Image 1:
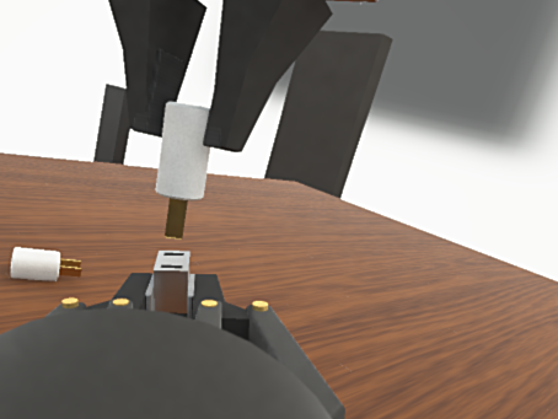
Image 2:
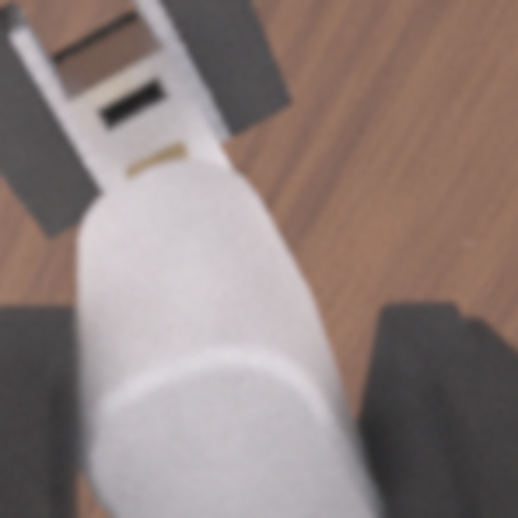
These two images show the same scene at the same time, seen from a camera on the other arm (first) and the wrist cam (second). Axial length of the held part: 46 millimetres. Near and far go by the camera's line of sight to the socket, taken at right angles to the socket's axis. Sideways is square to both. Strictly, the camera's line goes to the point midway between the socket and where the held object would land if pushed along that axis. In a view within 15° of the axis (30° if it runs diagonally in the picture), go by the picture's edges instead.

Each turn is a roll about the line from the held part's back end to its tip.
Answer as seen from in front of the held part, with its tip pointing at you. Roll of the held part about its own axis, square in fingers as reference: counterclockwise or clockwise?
Clockwise
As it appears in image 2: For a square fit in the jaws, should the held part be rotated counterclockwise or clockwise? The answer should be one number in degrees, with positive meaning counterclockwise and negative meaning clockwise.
-30
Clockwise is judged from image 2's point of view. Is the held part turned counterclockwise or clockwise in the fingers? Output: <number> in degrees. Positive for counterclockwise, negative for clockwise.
30
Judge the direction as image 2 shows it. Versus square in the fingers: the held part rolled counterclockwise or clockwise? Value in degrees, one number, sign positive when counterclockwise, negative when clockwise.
30
